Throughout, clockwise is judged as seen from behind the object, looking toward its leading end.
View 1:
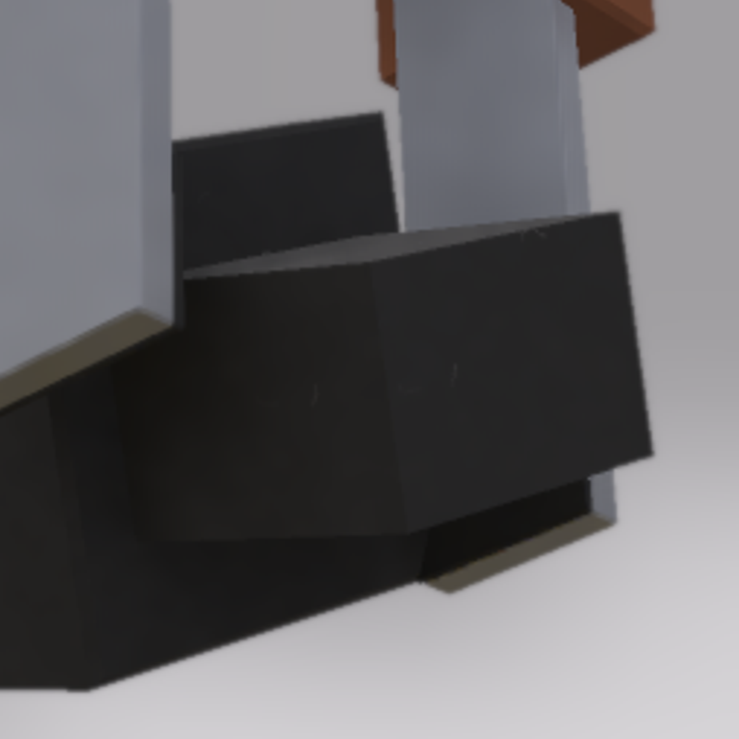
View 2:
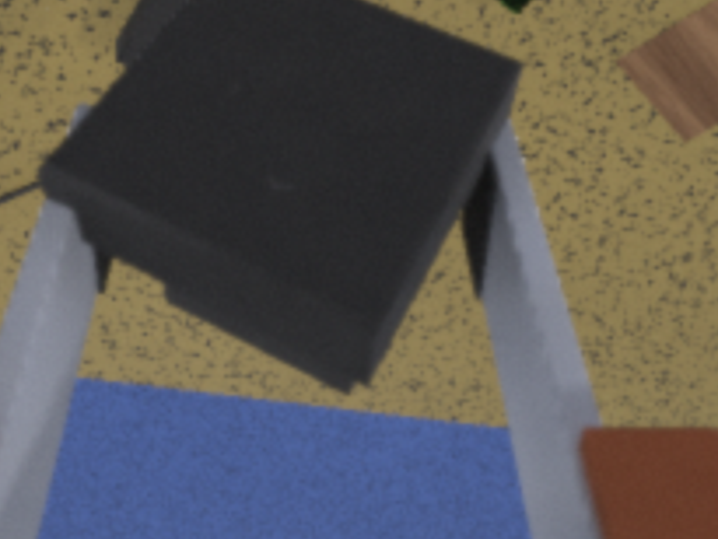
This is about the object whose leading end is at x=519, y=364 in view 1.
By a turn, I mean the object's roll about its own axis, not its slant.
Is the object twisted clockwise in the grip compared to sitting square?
yes
